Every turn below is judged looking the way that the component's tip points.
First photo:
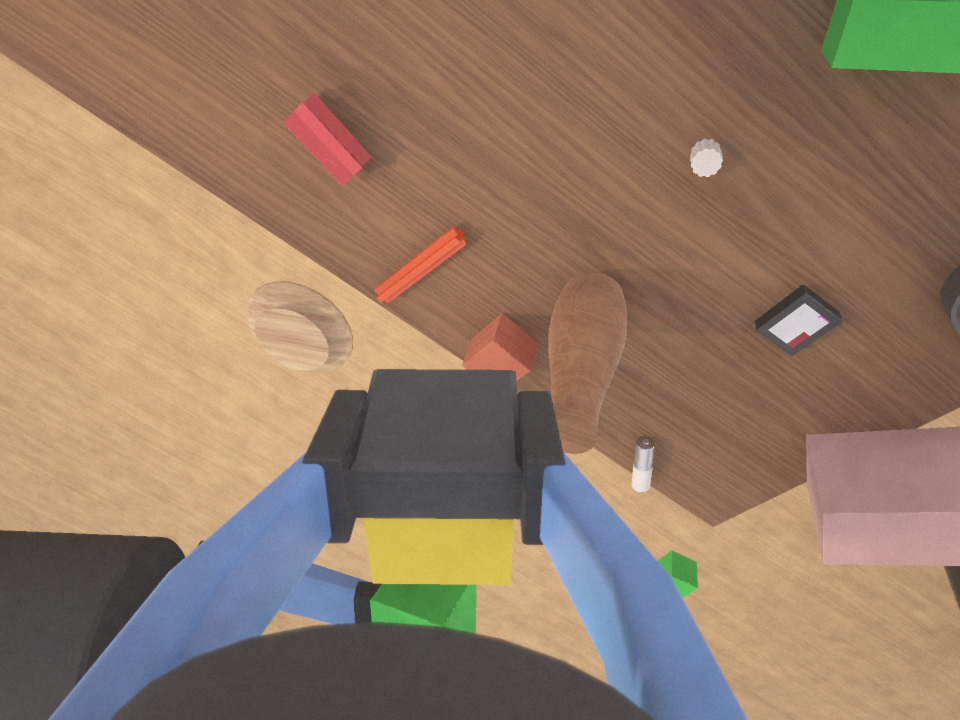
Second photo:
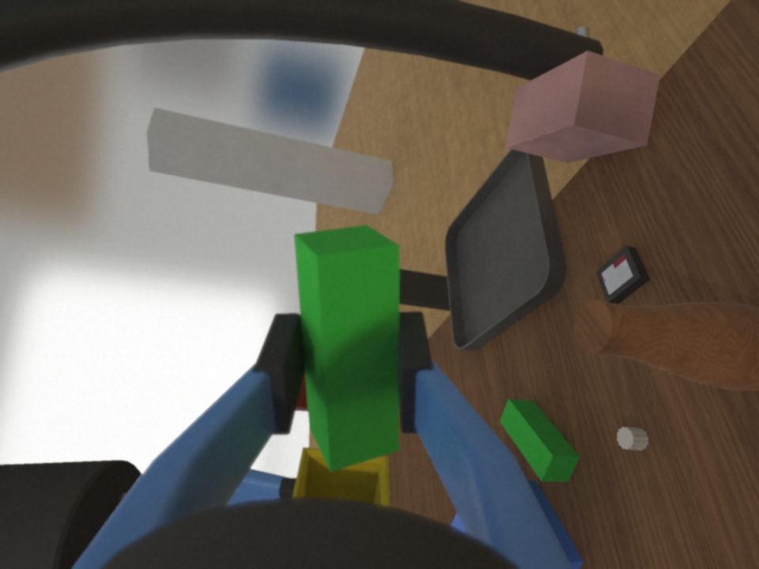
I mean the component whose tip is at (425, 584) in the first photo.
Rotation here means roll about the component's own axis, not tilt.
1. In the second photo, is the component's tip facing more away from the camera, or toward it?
away

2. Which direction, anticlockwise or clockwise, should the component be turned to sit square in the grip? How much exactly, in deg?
clockwise, 23 deg

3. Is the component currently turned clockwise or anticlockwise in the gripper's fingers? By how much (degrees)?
anticlockwise, 23 deg
